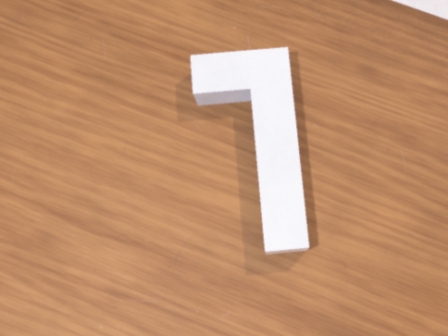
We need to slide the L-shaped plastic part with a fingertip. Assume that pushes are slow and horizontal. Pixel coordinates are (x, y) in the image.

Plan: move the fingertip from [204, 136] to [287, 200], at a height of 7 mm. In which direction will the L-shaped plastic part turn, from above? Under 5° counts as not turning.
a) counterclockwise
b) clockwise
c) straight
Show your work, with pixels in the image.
In the image, it goes mostly right.
The center of mass is at [264, 134].
The push's line passes below the center of mass.
Pushing right, below the center of mass, turns it counterclockwise.
Answer: a
